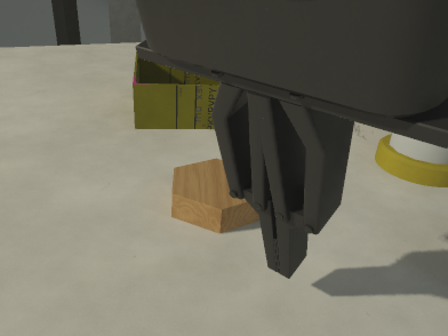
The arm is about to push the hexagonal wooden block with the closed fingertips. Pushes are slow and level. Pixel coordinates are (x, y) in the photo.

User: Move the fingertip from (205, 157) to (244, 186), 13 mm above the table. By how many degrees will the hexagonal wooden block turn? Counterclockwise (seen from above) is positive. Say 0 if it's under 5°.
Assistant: -34
